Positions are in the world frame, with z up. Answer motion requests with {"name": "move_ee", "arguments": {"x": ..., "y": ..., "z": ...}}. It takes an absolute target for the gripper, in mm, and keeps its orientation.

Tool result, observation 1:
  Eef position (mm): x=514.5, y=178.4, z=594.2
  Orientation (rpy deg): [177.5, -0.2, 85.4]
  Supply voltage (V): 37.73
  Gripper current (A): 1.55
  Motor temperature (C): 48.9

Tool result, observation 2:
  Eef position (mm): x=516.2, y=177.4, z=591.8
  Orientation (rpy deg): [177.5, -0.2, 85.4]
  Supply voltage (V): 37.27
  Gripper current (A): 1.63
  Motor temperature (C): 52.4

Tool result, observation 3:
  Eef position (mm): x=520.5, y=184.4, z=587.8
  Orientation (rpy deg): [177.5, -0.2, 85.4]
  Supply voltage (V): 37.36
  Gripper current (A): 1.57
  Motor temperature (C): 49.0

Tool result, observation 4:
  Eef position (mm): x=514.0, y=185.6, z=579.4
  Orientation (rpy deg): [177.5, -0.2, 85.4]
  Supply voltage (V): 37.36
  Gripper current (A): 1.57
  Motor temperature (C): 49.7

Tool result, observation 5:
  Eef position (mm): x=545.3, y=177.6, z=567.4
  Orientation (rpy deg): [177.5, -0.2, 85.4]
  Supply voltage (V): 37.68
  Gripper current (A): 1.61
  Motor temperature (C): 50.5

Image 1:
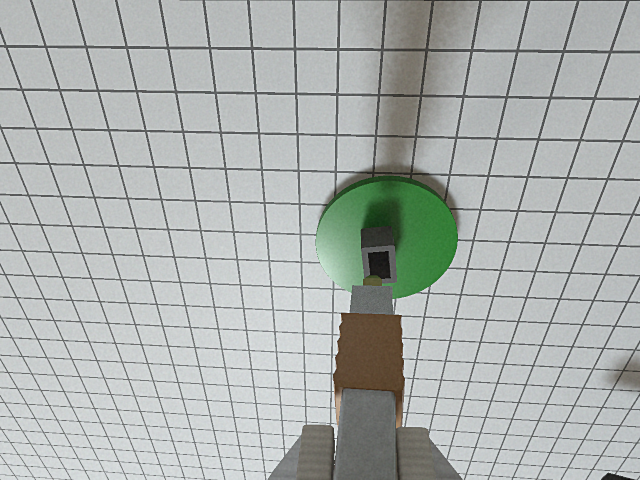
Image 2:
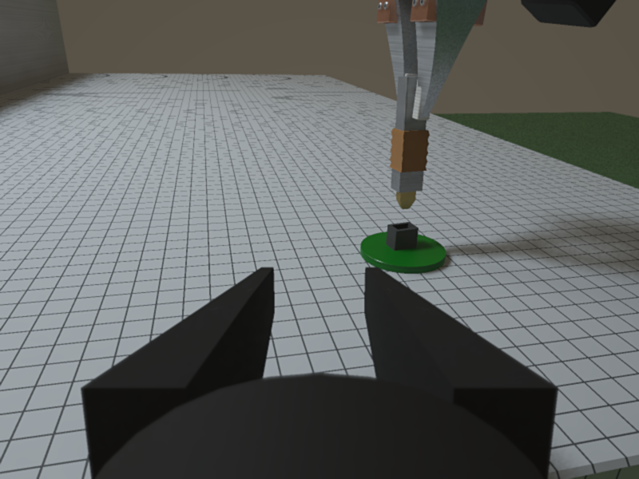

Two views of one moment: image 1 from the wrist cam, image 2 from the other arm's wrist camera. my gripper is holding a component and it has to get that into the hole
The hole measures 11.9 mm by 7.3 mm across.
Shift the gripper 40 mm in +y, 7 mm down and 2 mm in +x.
{"name": "move_ee", "arguments": {"x": 547.3, "y": 217.6, "z": 560.4}}
